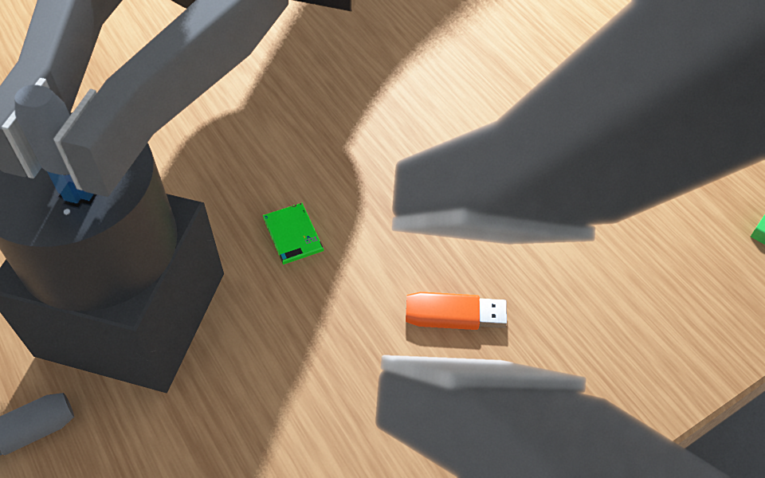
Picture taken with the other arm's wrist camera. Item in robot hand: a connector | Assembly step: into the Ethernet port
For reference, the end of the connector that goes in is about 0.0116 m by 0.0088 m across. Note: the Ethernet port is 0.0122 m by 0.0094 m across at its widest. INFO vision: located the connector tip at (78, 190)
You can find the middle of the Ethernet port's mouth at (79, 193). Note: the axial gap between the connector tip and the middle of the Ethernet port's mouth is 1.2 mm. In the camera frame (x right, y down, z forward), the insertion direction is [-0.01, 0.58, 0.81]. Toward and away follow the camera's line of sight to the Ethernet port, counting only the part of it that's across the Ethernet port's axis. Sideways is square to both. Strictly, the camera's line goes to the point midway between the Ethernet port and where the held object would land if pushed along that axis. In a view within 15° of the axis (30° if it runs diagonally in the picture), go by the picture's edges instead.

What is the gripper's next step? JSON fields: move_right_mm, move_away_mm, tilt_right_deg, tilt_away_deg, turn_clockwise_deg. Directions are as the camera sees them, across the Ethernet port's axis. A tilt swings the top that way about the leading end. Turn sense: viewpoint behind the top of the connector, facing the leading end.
{"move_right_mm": -0.2, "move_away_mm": -0.2, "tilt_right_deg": 0, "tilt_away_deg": 0, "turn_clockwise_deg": 0}
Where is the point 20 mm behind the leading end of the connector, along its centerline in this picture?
(59, 150)
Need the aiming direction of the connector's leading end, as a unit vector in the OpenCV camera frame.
[-0.01, 0.58, 0.81]
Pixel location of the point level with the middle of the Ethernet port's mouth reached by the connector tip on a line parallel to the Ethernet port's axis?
(79, 192)
